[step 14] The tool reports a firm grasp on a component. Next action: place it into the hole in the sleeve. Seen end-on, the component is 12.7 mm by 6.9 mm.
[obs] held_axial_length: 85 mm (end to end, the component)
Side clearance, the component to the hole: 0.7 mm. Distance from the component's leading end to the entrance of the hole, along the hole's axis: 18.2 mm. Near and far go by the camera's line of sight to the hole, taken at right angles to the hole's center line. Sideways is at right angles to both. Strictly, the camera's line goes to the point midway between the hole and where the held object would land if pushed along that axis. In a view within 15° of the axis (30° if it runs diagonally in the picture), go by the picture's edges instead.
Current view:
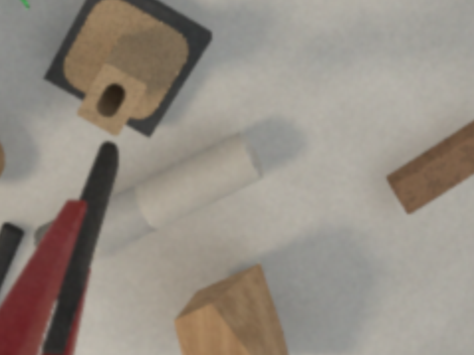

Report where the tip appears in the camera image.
(108, 158)
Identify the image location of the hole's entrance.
(111, 100)
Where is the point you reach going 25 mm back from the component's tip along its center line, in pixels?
(99, 185)
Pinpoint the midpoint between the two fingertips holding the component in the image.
(79, 234)
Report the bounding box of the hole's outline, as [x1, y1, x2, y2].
[96, 83, 126, 117]
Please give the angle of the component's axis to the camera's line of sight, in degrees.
21°
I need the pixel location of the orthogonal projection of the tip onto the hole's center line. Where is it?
(103, 118)
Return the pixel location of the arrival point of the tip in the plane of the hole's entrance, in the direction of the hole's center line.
(115, 138)
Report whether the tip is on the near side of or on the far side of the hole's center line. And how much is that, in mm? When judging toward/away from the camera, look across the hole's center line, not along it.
Far side, 13.4 mm
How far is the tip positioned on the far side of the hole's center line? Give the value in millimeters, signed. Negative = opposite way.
13.4
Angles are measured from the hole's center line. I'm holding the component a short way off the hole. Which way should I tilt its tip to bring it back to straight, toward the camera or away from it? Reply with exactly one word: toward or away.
toward
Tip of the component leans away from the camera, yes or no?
Yes
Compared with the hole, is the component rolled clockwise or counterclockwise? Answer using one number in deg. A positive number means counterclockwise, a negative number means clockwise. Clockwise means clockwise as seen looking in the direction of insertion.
29
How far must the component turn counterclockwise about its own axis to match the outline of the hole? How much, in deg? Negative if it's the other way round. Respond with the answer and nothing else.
-29
